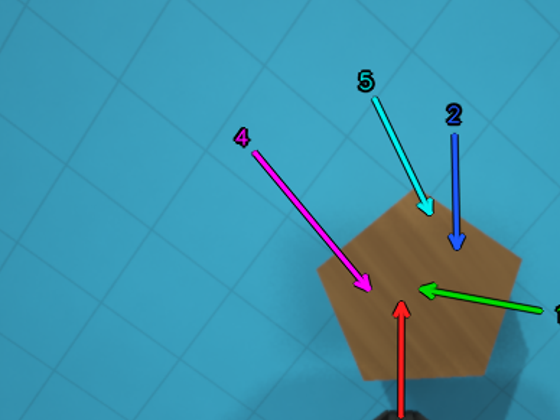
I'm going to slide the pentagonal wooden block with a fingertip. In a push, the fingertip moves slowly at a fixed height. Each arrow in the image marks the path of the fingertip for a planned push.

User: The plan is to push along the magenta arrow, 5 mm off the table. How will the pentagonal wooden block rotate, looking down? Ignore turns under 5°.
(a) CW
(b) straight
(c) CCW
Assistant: c
